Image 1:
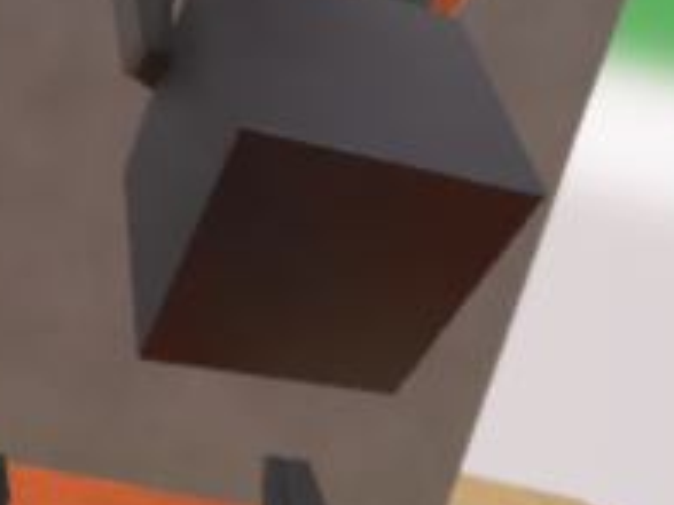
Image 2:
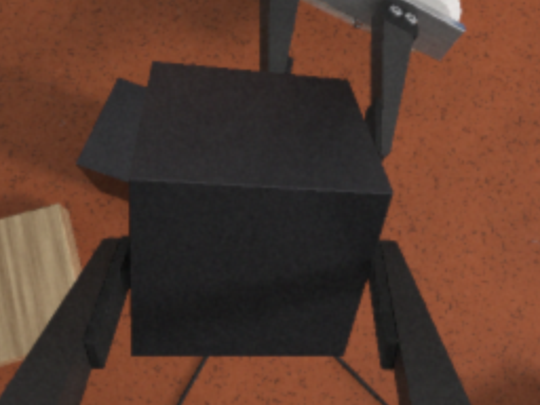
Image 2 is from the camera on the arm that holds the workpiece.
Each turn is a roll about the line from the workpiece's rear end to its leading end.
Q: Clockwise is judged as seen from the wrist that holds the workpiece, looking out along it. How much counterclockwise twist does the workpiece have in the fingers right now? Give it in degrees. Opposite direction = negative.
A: -7.6

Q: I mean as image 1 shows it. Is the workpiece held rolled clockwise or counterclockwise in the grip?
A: Counterclockwise

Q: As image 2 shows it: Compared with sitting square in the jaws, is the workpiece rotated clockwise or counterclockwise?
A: Clockwise
